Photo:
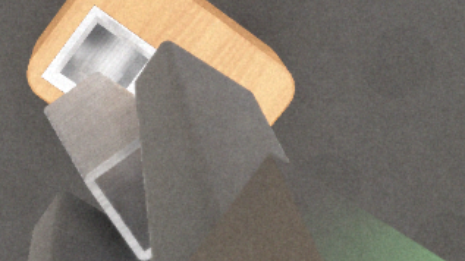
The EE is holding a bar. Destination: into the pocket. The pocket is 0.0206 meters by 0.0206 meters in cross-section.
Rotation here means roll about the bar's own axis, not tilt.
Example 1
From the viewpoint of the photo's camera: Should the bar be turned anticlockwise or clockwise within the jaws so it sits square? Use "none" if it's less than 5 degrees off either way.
Anticlockwise

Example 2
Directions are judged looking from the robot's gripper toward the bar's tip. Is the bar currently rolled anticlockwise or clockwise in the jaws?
Clockwise

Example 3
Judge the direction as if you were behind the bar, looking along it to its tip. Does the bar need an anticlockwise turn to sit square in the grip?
Yes

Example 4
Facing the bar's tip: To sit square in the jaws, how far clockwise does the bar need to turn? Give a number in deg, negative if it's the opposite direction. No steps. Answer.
23.7
